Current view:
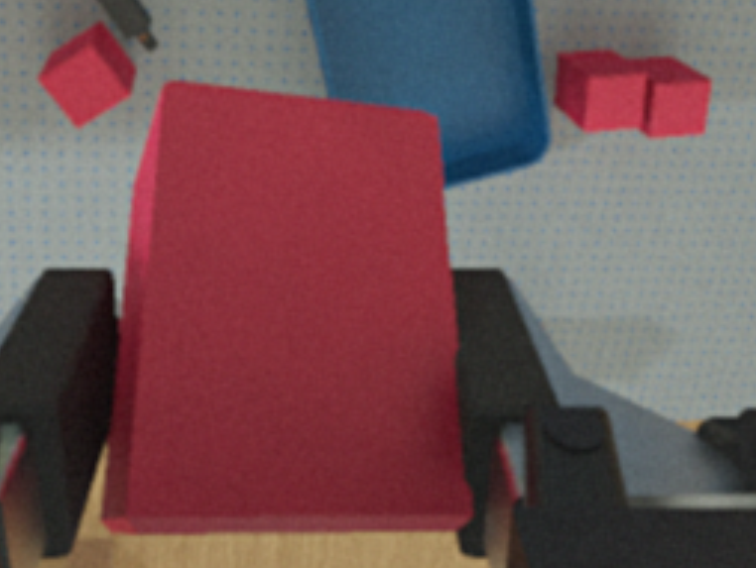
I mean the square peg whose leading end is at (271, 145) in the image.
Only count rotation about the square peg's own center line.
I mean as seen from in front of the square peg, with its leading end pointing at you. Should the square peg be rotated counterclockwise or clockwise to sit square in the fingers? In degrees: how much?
16° clockwise
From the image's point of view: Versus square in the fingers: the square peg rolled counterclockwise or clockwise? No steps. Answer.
Clockwise
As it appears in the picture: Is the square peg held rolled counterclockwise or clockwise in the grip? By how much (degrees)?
16° clockwise
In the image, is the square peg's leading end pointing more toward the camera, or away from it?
Away
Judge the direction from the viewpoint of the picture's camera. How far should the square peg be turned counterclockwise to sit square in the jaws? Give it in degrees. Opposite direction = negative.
16
